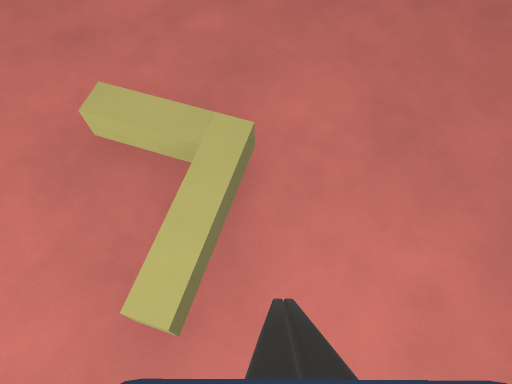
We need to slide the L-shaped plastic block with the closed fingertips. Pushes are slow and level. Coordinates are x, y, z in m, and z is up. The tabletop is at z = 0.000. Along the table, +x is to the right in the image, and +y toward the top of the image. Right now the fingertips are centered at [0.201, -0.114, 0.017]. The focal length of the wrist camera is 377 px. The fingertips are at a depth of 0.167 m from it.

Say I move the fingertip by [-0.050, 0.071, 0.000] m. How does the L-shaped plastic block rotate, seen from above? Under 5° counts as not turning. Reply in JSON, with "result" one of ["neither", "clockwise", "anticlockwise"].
{"result": "neither"}

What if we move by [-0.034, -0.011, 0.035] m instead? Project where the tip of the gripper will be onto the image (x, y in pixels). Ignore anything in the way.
[191, 318]

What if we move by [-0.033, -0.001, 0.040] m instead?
[194, 287]

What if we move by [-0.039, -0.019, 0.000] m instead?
[192, 352]

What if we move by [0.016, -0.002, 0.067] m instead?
[353, 267]

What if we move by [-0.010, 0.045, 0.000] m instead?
[260, 212]
